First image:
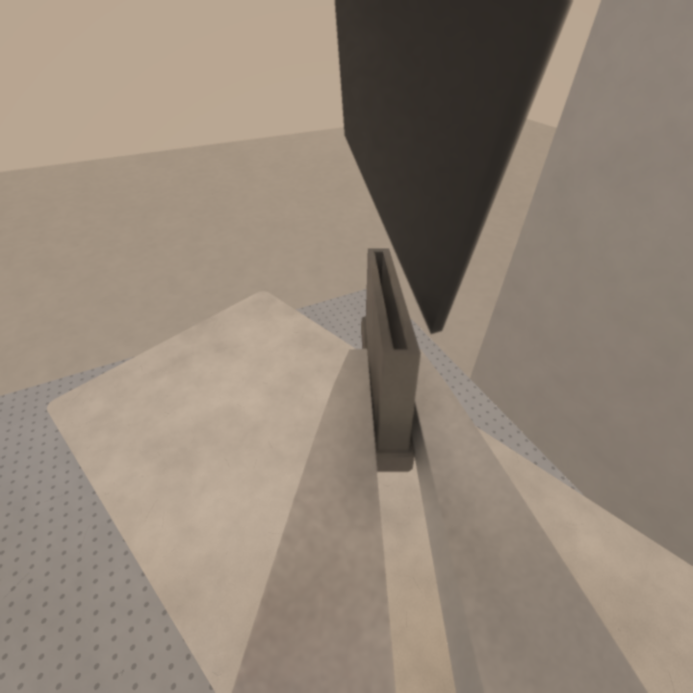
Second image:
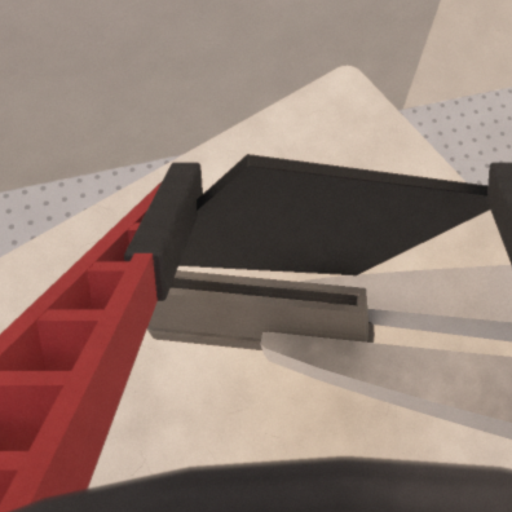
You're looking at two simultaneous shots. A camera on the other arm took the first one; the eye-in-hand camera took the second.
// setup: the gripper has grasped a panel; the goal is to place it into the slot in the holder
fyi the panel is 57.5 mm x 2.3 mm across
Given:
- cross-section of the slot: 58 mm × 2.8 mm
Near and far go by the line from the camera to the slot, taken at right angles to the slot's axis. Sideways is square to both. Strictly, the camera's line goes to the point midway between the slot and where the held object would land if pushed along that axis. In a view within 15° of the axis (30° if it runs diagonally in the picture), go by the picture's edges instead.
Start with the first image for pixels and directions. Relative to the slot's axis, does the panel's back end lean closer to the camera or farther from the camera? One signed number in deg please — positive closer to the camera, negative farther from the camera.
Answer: 34.2
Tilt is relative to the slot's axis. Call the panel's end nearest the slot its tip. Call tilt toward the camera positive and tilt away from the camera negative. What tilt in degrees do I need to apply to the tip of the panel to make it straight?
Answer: +34.2°
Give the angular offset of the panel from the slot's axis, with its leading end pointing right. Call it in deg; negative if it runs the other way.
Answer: 0.0
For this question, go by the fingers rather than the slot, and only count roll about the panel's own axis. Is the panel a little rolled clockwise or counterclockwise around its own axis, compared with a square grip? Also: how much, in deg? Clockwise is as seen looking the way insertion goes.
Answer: 6.0° counterclockwise
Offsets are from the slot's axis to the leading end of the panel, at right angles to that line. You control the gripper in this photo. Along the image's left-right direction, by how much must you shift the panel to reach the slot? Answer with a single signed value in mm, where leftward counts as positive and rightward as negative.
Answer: -1.1 mm
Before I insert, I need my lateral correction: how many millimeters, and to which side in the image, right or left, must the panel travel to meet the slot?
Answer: 1.1 mm, right
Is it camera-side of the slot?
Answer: Yes.
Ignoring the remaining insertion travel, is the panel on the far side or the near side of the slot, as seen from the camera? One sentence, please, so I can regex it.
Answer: It is on the near side.
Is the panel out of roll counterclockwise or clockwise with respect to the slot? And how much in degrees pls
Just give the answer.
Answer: 15.4° counterclockwise
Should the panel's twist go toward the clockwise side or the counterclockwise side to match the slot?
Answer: clockwise
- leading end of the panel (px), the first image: (386, 220)
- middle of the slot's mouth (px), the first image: (387, 286)
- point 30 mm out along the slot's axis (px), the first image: (395, 155)
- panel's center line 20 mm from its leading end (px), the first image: (390, 137)
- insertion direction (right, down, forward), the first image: [0.00, 0.84, 0.54]
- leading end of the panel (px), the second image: (253, 265)
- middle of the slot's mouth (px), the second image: (246, 289)
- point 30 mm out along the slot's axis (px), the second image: (226, 233)
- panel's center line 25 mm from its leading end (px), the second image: (301, 235)
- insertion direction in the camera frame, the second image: [0.05, 0.52, 0.85]
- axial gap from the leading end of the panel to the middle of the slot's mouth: 17.7 mm
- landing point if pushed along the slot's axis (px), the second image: (263, 296)
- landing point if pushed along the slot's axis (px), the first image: (382, 294)
